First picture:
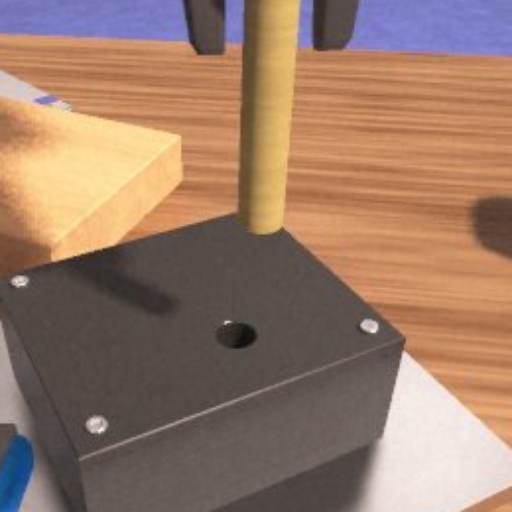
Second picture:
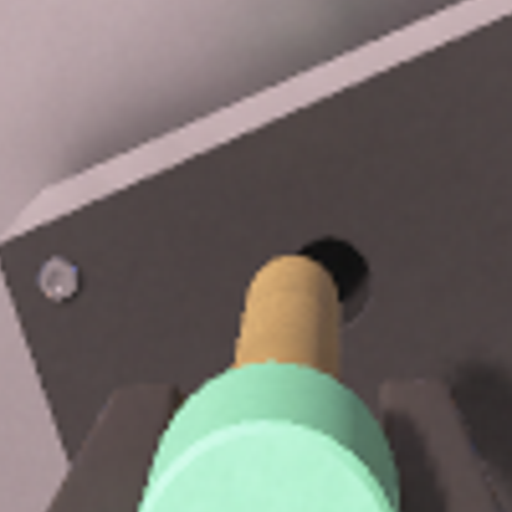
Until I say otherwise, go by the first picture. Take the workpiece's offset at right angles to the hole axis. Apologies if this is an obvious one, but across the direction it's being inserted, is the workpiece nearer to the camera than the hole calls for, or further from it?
nearer
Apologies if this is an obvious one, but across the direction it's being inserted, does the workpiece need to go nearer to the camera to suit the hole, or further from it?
further
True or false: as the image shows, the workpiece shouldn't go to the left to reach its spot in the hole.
False
